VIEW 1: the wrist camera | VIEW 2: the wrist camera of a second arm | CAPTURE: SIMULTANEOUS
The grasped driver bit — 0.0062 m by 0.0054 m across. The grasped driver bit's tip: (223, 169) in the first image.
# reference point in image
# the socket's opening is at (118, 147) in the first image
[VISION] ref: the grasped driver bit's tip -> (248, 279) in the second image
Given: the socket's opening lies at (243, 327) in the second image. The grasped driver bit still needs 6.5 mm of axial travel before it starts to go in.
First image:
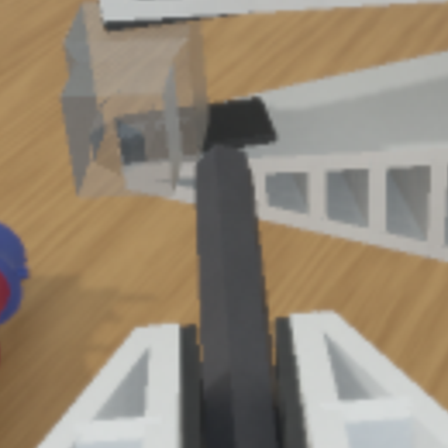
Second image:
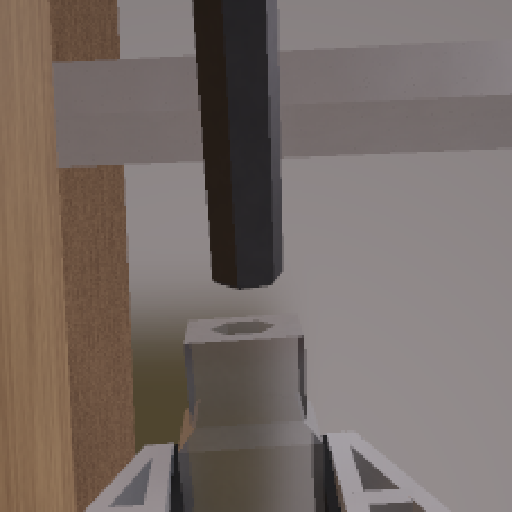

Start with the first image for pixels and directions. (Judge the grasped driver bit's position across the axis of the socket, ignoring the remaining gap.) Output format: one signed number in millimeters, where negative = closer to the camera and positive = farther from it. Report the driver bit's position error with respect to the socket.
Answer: -4.7
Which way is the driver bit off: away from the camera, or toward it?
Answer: toward
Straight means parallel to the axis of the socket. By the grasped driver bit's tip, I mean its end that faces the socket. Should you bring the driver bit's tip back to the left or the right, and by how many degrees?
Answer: The right, 7°
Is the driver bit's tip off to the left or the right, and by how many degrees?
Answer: The left, 7°
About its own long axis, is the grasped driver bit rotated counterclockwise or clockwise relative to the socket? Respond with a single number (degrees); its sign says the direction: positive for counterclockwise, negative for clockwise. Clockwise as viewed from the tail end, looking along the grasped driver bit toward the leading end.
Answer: 12
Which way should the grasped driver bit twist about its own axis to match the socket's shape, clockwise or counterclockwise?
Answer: Clockwise
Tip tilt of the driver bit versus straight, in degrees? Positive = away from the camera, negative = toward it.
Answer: +3°
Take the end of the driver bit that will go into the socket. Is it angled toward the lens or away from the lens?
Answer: Away from the lens
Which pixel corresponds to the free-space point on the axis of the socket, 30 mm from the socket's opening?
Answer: (63, 306)
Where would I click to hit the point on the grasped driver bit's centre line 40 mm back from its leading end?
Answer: (242, 412)
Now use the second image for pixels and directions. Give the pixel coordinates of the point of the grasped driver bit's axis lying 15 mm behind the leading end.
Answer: (238, 72)
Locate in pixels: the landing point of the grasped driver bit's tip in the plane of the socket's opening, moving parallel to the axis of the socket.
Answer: (252, 356)
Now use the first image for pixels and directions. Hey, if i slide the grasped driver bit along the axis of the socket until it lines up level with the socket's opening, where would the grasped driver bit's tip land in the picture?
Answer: (229, 139)
